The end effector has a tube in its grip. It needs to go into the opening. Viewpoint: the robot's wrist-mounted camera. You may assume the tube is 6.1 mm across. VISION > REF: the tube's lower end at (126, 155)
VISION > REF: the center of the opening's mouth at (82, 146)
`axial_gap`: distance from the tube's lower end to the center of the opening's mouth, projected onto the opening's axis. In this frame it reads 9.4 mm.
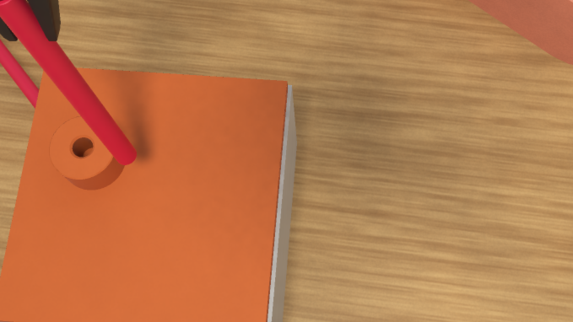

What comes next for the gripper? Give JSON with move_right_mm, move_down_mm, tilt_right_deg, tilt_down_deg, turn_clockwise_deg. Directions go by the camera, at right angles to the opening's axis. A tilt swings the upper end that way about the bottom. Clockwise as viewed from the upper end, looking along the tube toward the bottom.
{"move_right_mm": -16.2, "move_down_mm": -5.5, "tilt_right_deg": 5, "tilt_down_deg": 7, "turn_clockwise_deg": 0}
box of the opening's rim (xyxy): [71, 136, 92, 156]
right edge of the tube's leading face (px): (136, 155)
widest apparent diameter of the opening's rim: 22 px
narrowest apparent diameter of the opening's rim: 19 px
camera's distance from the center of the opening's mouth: 24.9 cm
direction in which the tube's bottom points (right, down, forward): [0.08, 0.46, 0.89]
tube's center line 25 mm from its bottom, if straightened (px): (104, 128)
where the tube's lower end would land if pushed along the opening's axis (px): (133, 164)
